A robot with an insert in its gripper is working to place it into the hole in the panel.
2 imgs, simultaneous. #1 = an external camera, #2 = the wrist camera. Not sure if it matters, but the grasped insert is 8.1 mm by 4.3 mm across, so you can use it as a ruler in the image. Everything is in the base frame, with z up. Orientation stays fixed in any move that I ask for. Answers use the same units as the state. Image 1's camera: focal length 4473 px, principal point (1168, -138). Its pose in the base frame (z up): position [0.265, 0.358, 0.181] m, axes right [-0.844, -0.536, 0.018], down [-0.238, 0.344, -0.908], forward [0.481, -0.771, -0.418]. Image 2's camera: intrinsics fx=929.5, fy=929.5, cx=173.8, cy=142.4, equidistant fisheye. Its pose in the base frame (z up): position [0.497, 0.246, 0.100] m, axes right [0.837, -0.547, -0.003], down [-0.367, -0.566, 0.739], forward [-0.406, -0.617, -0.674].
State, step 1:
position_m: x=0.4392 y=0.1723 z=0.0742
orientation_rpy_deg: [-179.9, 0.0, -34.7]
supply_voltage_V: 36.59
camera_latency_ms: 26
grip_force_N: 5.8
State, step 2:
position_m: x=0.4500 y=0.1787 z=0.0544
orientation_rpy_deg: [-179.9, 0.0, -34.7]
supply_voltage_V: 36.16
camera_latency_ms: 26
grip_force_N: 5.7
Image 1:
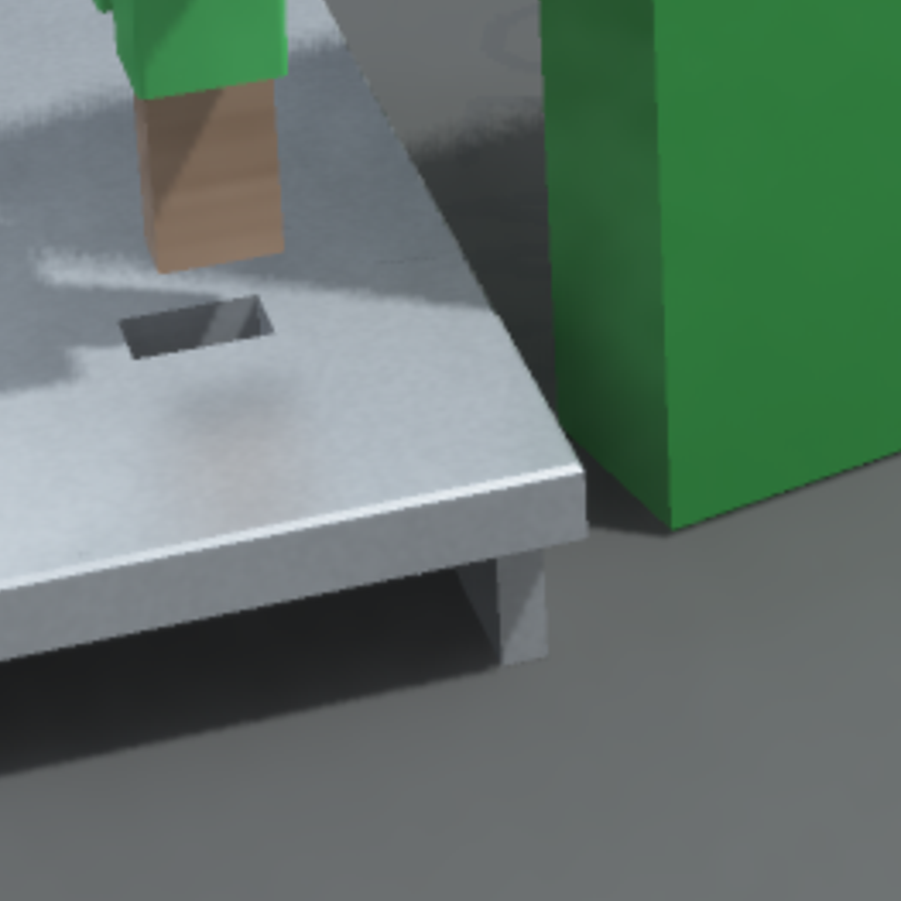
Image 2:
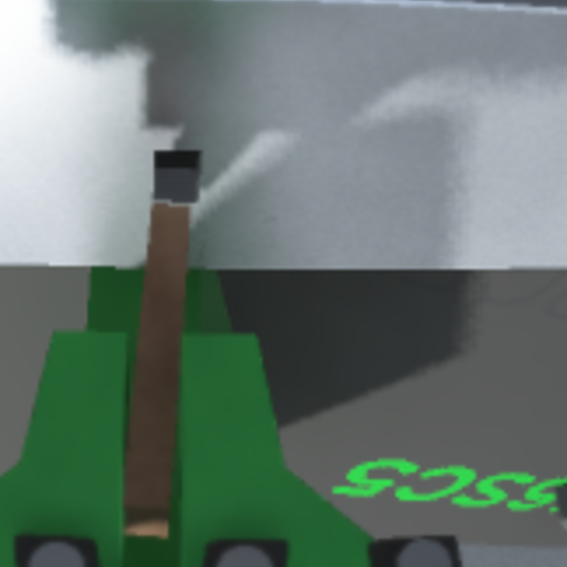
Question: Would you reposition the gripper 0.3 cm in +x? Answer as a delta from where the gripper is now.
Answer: x=0.0030 y=0.0000 z=0.0000
